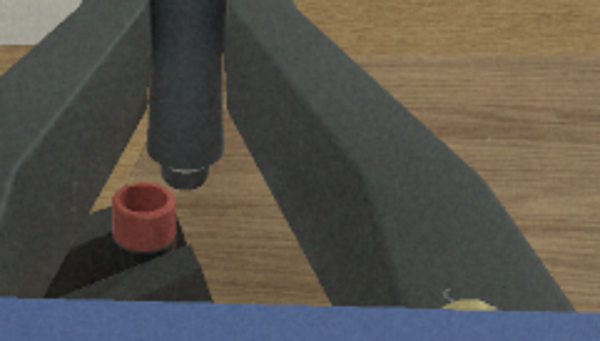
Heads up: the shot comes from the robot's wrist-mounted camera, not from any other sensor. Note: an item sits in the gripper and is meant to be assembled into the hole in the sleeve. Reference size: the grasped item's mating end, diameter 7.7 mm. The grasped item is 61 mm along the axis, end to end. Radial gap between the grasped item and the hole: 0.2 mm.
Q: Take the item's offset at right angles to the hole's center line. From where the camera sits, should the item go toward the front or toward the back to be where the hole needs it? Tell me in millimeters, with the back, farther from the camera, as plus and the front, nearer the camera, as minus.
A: +7.2 mm
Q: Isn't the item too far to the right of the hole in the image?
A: Yes
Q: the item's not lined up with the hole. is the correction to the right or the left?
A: to the left
